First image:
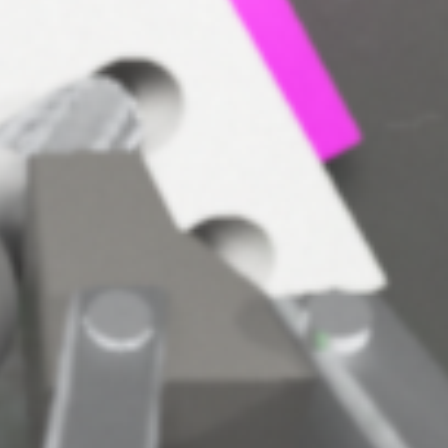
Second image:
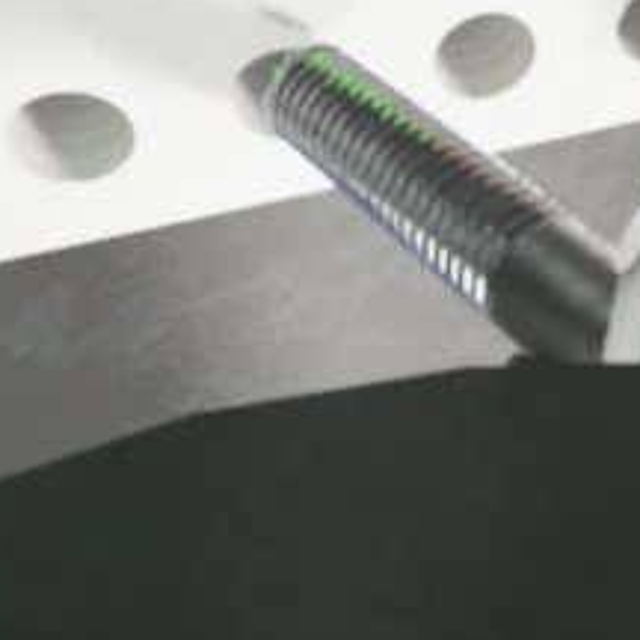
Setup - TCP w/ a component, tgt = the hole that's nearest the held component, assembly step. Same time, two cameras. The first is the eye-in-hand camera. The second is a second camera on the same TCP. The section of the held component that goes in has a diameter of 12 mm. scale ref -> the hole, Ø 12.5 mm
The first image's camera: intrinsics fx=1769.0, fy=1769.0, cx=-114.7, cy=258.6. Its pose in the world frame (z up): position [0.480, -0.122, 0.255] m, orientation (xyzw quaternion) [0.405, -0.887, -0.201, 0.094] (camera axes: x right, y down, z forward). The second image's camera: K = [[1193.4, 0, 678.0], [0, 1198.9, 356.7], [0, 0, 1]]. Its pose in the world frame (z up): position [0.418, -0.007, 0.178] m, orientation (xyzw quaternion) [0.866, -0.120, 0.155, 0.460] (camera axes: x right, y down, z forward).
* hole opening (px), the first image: [129, 107]
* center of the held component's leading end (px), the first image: [90, 128]
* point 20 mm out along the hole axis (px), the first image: [155, 178]
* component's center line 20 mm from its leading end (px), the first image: [46, 165]
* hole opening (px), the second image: [288, 96]
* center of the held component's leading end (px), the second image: [316, 94]
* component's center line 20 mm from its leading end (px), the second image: [419, 177]
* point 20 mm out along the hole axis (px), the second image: [329, 224]
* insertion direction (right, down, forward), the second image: [-0.38, -0.76, 0.53]
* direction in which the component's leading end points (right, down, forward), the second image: [-0.66, -0.52, 0.55]
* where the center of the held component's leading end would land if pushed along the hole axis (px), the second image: [304, 60]
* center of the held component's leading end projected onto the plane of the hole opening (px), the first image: [84, 109]
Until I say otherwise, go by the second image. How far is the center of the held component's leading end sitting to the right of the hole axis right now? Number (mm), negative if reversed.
2.8
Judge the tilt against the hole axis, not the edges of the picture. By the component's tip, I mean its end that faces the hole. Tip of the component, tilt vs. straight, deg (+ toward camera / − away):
-10°
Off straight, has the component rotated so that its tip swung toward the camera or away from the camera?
Away from the camera
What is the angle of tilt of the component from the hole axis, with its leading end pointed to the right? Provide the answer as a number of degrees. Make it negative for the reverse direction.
-19
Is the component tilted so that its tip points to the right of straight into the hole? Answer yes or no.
no
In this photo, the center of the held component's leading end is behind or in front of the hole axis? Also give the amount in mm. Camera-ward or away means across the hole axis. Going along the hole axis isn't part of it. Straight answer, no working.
4.1 mm in front
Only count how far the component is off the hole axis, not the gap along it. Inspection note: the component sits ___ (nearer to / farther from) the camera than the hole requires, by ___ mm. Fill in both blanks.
Nearer to, 4.1 mm
